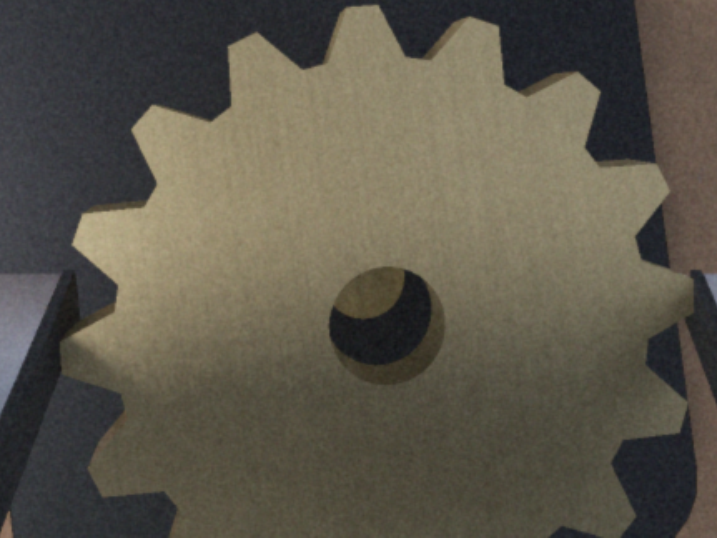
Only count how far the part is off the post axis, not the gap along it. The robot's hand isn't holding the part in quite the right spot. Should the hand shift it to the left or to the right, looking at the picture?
It should shift it to the right.

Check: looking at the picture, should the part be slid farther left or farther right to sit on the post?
Farther right

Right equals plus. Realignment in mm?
1.0 mm
